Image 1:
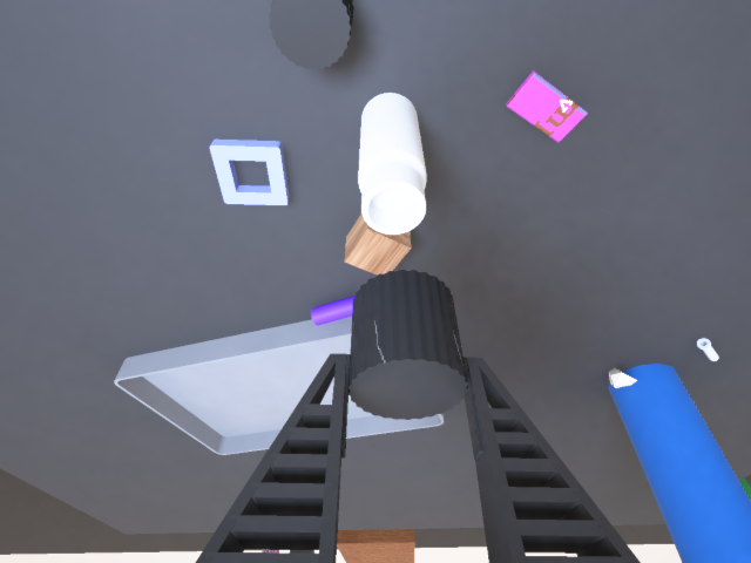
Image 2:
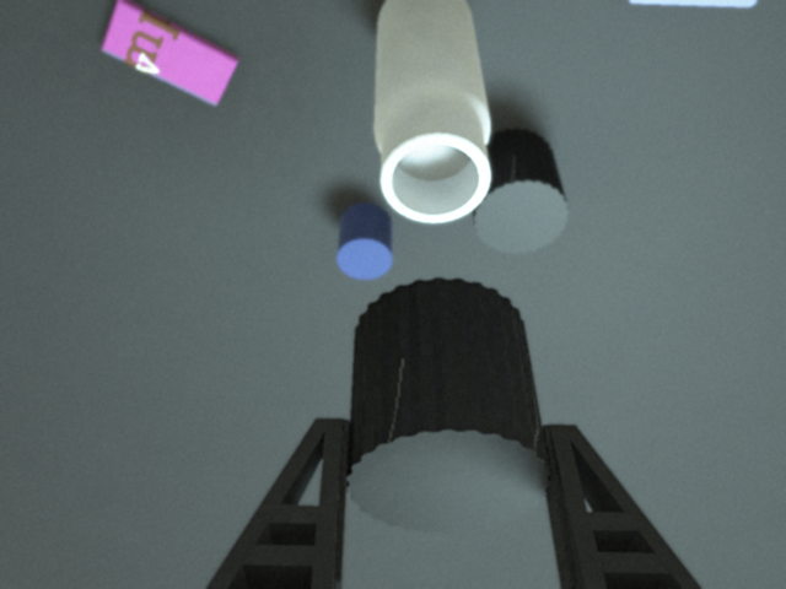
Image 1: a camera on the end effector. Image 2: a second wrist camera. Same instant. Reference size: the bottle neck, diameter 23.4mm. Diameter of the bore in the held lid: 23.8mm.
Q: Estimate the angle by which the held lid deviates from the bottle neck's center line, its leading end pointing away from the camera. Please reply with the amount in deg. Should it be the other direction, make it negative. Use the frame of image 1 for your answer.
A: 0.0
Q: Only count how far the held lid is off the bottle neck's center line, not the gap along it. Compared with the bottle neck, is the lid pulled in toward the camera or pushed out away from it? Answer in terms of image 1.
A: Pushed out
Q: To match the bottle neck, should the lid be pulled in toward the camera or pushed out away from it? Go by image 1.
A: Pulled in
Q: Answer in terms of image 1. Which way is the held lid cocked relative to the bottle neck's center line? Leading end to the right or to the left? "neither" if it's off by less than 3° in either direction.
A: neither
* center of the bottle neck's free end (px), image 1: (393, 210)
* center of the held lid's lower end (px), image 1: (402, 305)
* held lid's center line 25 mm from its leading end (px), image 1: (407, 381)
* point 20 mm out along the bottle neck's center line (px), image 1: (395, 246)
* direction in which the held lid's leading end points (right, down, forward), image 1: [0.00, -0.72, 0.70]
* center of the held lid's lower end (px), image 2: (439, 337)
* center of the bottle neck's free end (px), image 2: (435, 181)
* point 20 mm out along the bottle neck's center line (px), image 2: (439, 243)
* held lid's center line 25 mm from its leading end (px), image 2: (447, 468)
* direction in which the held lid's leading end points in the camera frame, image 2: [0.00, -0.72, 0.70]
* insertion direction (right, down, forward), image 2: [0.00, -0.72, 0.70]
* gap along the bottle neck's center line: 0.0450 m
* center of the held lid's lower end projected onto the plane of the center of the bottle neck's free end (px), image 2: (429, 178)
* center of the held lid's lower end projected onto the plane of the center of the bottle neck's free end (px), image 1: (397, 212)
